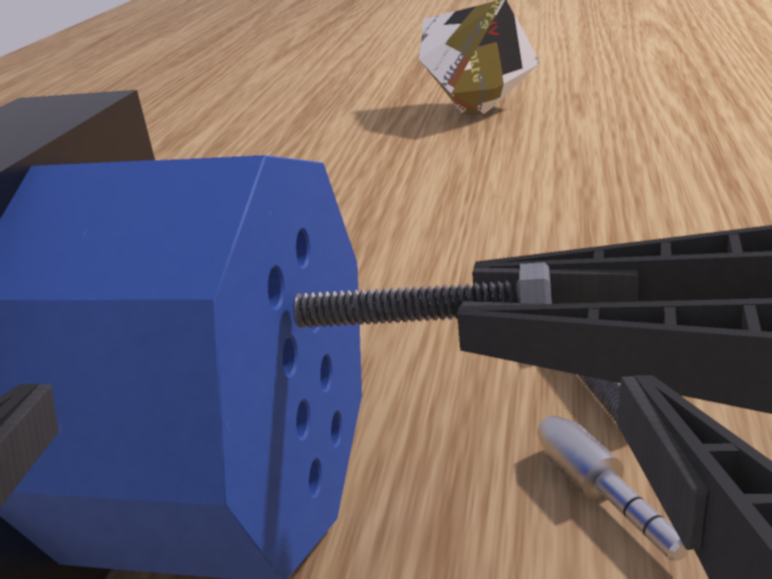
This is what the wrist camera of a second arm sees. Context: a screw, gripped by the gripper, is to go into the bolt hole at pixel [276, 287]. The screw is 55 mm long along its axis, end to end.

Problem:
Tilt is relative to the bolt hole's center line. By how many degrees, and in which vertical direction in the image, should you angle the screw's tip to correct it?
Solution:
3° up
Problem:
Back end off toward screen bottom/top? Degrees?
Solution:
Toward screen top, 3°
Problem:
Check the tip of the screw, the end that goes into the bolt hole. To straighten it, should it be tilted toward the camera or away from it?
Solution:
Away from it
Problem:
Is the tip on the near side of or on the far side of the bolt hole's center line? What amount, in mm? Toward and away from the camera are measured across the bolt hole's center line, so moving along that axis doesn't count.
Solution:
6.4 mm to the far side
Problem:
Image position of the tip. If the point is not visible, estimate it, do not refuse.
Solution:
(297,310)
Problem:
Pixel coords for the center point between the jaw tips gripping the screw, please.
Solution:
(468,304)
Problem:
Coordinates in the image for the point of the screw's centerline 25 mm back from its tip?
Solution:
(408,304)
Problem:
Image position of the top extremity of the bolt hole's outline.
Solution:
(276,267)
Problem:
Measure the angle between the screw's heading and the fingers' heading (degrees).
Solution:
6
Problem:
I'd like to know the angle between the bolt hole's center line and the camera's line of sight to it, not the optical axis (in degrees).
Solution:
68
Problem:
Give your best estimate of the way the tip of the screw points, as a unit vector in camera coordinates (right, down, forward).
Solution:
[-0.98, 0.06, 0.21]
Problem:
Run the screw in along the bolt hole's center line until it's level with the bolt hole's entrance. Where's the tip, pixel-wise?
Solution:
(287,310)
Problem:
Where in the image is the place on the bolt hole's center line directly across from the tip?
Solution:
(287,287)
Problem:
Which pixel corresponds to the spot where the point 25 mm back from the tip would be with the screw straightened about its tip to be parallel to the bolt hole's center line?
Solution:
(407,310)
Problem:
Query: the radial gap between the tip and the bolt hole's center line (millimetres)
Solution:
8.2
